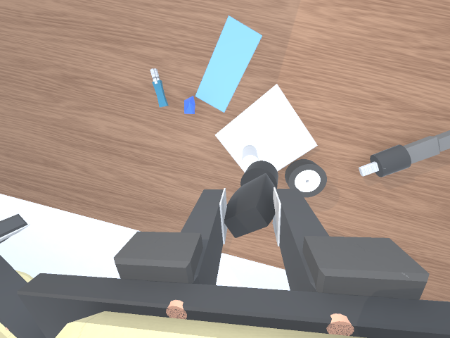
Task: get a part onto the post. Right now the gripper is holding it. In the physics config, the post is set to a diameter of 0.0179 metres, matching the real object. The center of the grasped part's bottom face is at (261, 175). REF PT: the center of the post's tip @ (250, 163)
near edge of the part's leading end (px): (259, 160)
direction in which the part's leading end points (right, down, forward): [0.32, -0.32, 0.89]
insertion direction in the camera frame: [0.12, -0.33, 0.94]
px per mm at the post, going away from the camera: 1.0
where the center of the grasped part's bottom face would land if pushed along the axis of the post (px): (259, 166)

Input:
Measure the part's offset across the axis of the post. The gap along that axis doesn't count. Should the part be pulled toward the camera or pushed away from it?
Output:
pulled
